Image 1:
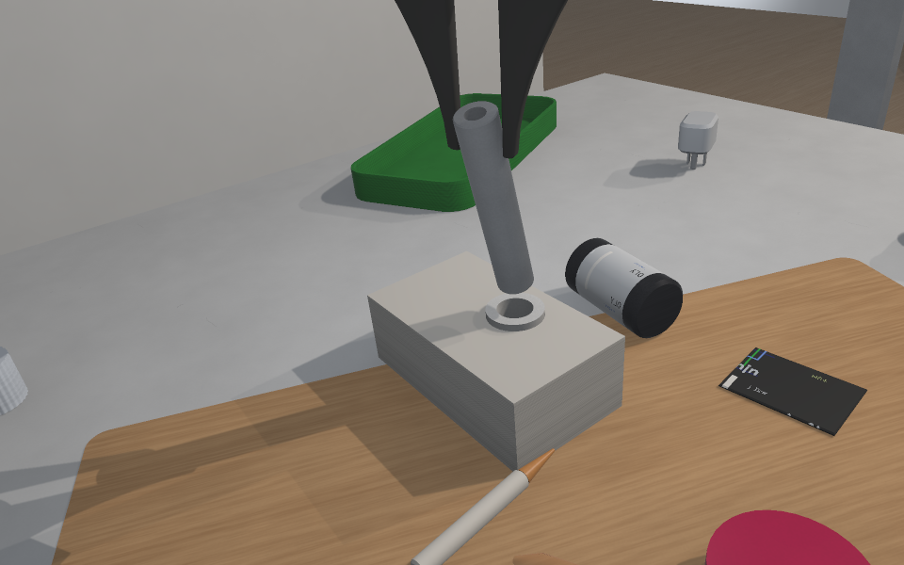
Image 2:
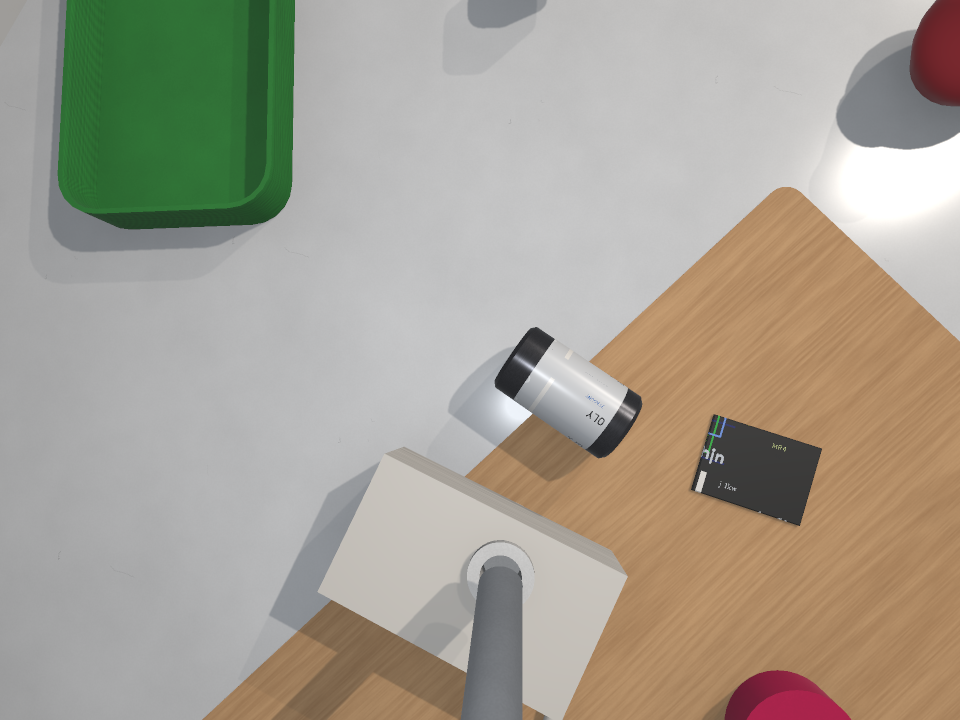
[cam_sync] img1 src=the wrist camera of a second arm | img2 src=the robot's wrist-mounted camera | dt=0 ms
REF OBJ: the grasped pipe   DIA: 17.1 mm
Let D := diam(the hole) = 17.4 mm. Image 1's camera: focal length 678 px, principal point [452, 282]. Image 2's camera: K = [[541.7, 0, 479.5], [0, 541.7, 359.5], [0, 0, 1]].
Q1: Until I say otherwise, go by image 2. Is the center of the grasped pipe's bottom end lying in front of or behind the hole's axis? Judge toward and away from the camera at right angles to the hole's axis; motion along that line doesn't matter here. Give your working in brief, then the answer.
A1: Image 2: tip at [500, 586], hole at [500, 577]
Image 1: tip at [515, 280], hole at [514, 308]
Let g be the gap along the axis, d the offset away from image 2's camera, and s the offset to the right in image 2
s ≈ 0.3 mm
In image 2 it looks 3.2 mm out along the axis: 0.3 g + 0.96 d = 3.2
In image 1 it looks 12.7 mm out along the axis: 0.84 g - 0.47 d - 0.28 s = 12.7
Solving: g = 14.5 mm, d = -1.2 mm
Answer: in front

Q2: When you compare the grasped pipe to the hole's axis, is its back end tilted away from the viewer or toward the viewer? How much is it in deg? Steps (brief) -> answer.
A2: If it were straight, the grasped pipe would be seen about 18° from end-on
It's seen about 35° from end-on
Its back end leans 35 - 18 = 17° away from the viewer, so its tip points toward the viewer
Answer: away, 17°

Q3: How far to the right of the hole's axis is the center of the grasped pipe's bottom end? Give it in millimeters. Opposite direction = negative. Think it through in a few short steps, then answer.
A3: Tip at [500, 586], hole at [500, 577]
Gap along the axis ≈ 14.7 mm
Pushed straight in, it lands at [501, 574]
Its miss has a component of 0.8 px to the right
Scale that way ≈ 2.44 px/mm
Offset = 0.8 / 2.44 = 0.3 mm
Answer: 0.3

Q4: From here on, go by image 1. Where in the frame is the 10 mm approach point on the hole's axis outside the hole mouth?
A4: [514, 289]

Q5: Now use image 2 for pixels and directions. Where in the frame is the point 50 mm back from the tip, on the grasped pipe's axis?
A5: [493, 691]

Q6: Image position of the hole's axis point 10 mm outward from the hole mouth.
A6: [499, 585]

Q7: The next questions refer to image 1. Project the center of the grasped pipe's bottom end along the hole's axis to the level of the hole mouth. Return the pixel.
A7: [516, 307]

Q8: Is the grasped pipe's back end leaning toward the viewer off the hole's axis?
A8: yes

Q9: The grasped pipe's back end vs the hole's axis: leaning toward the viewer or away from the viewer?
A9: toward

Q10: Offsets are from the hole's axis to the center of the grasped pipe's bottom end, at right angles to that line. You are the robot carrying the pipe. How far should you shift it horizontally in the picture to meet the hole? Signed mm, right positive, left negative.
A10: -0.9 mm
